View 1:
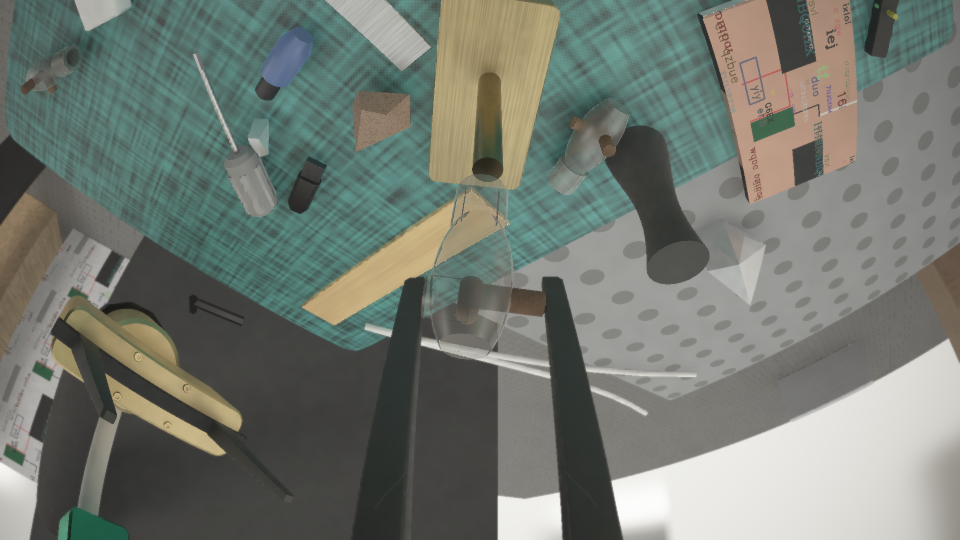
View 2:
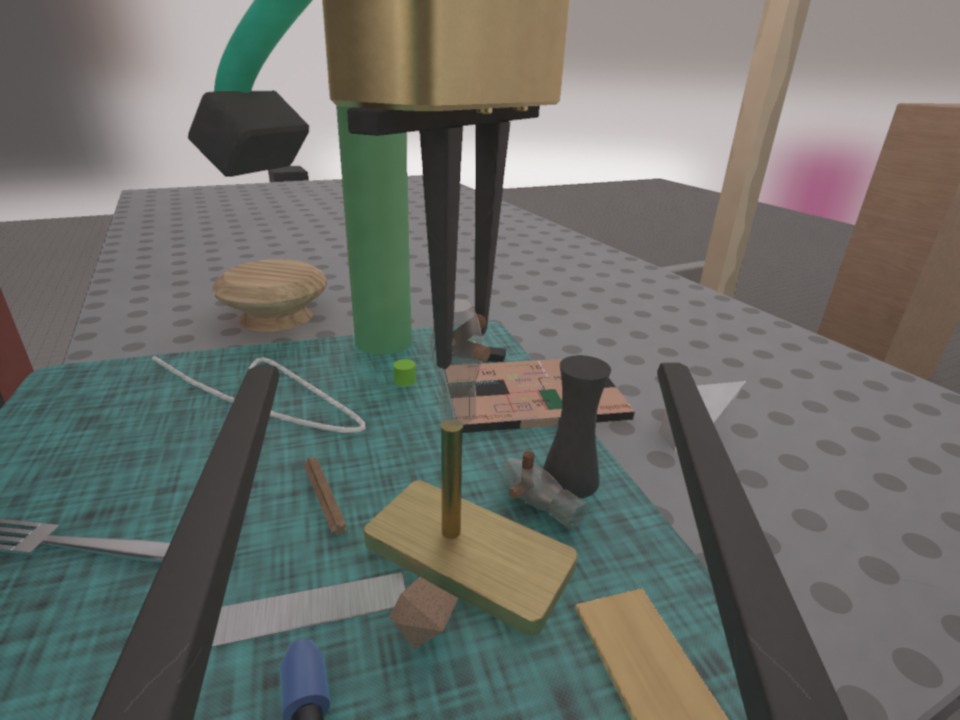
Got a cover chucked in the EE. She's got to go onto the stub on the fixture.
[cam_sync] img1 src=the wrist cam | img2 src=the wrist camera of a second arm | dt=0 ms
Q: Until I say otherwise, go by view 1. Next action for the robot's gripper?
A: Swing the cover's rear end 3° right, pivoting on its leading end. Move the cover 1.5 mm right and 3.7 mm toward the camera. Then guide it straight on.
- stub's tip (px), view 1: [487, 170]
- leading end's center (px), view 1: [482, 194]
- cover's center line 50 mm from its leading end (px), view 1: [466, 332]
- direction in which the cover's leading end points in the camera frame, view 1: [0.06, -0.78, 0.63]
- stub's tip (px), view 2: [451, 425]
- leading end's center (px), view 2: [457, 414]
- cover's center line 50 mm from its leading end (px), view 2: [456, 314]
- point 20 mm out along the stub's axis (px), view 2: [452, 388]
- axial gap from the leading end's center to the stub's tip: 7.8 mm
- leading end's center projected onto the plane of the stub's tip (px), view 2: [457, 429]
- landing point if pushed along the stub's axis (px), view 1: [482, 178]

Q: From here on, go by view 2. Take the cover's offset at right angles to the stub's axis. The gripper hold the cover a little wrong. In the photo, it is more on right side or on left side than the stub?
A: Right side

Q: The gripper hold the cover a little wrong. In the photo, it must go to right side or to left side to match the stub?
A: Left side
